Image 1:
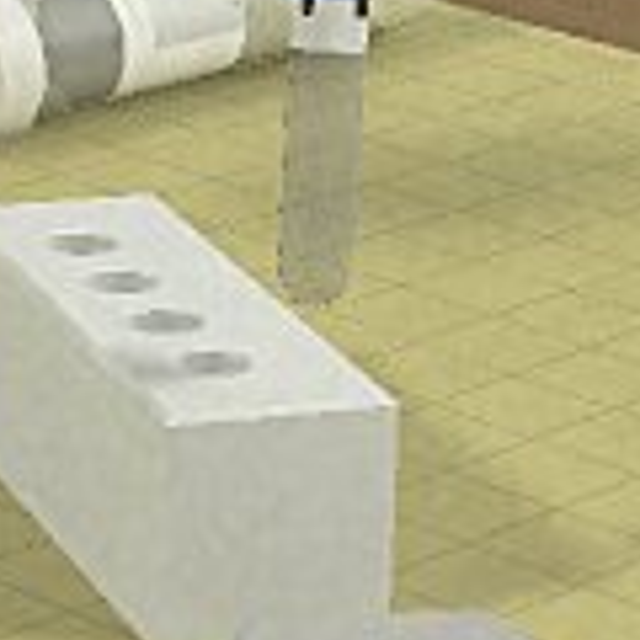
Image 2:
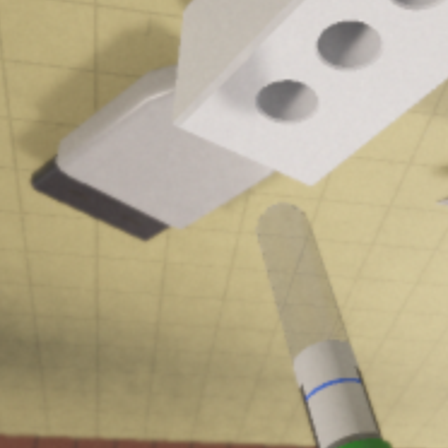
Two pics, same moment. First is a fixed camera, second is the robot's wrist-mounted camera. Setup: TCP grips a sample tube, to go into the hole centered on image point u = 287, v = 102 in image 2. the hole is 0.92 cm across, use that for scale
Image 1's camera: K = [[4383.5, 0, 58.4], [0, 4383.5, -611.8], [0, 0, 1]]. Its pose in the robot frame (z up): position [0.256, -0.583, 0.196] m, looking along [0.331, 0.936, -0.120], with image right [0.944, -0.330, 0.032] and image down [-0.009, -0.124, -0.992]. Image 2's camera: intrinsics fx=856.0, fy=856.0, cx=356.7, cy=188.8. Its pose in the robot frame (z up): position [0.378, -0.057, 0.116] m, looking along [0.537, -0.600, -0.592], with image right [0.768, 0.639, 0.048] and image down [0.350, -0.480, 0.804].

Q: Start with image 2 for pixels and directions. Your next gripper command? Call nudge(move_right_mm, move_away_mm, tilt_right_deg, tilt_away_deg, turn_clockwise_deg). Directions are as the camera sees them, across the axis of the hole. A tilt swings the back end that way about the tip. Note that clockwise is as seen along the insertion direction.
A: nudge(1.5, -14.3, -13, 7, 0)
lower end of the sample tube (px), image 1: (312, 304)
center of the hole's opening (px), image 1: (208, 361)
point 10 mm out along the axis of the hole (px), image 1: (212, 276)
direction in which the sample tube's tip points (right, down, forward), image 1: [-0.07, 0.99, -0.14]
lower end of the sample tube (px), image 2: (277, 210)
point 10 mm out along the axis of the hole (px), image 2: (287, 153)
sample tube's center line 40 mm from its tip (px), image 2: (347, 435)
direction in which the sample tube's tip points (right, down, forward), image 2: [-0.28, -0.71, 0.64]
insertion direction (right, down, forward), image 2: [-0.05, -0.80, 0.59]
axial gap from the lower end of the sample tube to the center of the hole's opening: 10.3 mm
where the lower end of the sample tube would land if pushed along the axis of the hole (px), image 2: (278, 160)
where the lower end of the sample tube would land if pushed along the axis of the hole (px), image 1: (308, 393)
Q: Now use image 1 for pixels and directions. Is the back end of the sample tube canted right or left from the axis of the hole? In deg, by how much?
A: right, 1 deg
